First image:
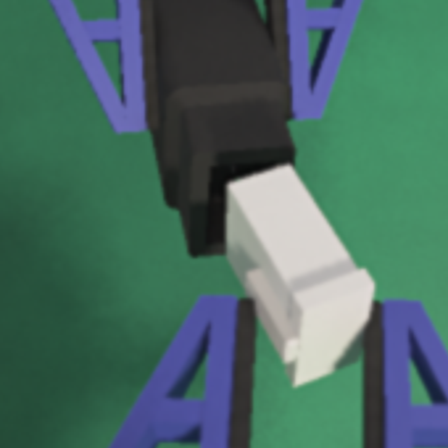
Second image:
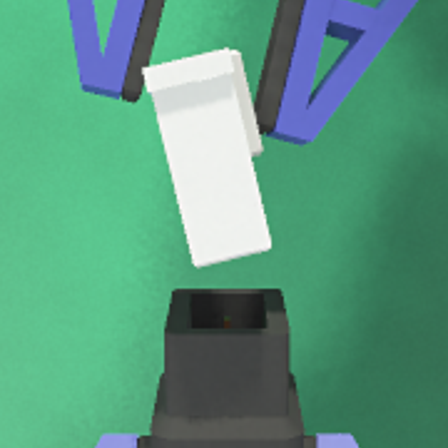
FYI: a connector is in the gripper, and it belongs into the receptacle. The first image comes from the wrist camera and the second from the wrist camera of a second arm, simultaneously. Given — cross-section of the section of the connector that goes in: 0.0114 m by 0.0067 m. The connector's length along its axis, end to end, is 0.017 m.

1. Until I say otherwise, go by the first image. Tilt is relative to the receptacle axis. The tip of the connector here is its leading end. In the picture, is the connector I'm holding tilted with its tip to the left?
Yes

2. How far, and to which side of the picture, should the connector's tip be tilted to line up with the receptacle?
12° to the right

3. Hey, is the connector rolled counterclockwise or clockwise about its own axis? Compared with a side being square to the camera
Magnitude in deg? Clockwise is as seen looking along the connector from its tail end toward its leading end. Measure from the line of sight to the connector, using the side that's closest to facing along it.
21 degrees clockwise

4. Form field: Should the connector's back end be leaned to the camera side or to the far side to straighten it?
The back end should be leaned 7° to the camera side.

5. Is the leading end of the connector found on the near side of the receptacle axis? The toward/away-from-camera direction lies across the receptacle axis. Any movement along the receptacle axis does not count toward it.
Yes

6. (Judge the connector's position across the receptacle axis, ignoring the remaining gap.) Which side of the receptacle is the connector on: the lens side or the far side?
the lens side

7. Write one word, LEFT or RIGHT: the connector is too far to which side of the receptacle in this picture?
RIGHT

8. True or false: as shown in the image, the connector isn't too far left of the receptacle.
True

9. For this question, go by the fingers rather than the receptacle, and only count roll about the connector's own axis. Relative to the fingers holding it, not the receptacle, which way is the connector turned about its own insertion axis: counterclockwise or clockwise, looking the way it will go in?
Clockwise

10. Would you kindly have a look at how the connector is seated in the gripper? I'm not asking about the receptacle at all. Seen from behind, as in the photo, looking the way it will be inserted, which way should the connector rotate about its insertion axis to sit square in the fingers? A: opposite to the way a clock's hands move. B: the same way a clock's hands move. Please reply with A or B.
A

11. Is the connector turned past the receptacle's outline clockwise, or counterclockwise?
counterclockwise

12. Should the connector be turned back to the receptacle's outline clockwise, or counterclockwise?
clockwise
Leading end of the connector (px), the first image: [256, 210]
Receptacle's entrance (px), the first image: [240, 204]
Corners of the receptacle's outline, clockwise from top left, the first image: [209, 166], [277, 160], [268, 239], [205, 245]
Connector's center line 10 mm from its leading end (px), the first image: [299, 282]
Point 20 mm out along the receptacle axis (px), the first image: [279, 344]
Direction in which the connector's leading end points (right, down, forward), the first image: [-0.44, -0.66, 0.61]
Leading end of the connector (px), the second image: [229, 249]
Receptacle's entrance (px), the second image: [227, 309]
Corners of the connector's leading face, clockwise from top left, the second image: [191, 250], [260, 233], [272, 249], [194, 268]
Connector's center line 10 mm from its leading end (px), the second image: [203, 140]
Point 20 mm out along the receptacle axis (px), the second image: [227, 102]
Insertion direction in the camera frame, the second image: [0.00, 0.96, 0.27]
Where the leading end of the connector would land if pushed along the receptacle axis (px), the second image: [229, 328]
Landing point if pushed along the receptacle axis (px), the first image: [242, 163]
